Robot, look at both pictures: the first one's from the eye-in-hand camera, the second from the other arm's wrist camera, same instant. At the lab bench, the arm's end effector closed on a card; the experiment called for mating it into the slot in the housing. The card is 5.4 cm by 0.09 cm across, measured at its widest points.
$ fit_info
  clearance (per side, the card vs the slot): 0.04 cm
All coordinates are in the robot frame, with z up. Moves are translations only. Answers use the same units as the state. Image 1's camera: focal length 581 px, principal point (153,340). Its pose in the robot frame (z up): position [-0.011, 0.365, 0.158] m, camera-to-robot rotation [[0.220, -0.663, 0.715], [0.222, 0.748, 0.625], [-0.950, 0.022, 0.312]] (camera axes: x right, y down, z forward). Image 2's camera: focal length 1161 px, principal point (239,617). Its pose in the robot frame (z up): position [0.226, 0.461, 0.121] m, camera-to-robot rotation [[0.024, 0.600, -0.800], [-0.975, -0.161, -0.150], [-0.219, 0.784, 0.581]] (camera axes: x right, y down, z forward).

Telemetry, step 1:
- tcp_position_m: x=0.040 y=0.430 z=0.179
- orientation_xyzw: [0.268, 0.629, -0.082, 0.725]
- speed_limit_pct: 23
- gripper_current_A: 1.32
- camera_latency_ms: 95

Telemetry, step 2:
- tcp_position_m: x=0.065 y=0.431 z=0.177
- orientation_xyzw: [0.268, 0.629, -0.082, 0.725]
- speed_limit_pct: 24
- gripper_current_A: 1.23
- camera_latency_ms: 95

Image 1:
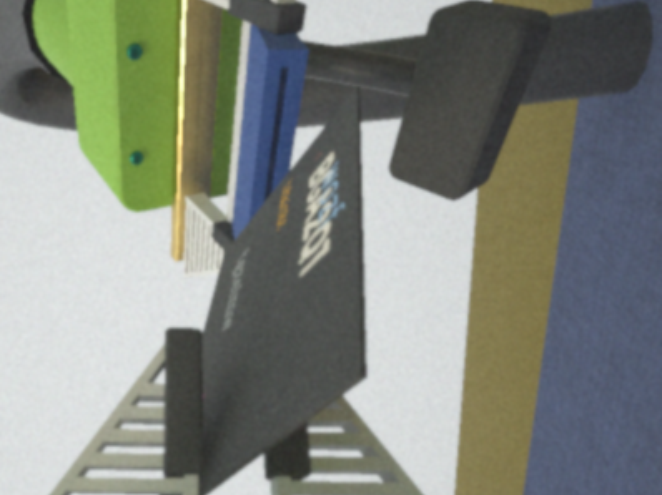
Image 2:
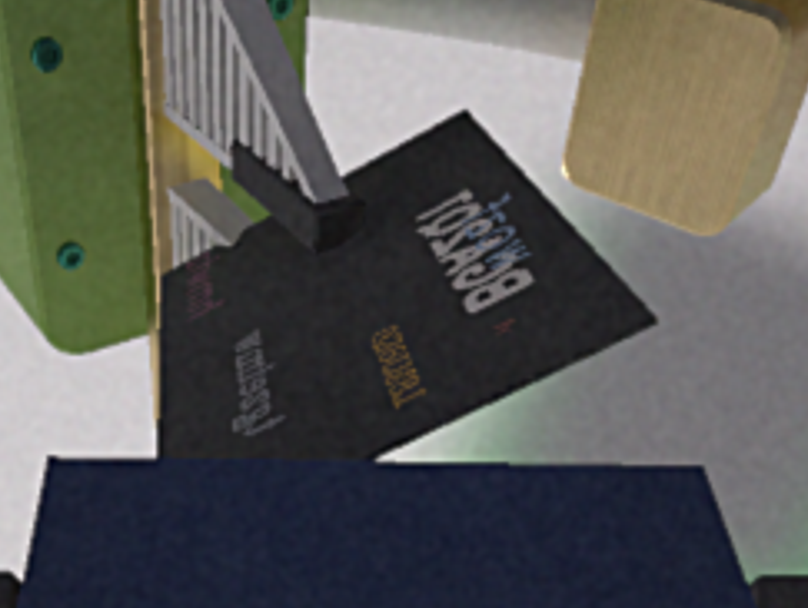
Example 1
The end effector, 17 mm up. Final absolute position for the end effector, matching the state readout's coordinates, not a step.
x=0.065 y=0.431 z=0.194
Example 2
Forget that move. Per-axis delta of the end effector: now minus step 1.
x=0.025 y=0.001 z=-0.002
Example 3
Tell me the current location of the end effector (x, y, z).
x=0.065 y=0.431 z=0.177
